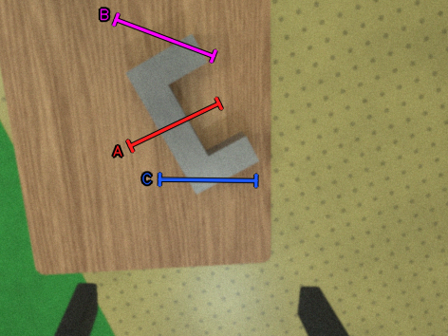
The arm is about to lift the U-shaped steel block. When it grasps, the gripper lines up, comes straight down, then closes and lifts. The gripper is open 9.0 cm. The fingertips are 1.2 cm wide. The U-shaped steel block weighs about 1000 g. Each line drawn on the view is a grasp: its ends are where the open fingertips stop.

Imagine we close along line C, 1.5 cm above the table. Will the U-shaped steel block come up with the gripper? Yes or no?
No
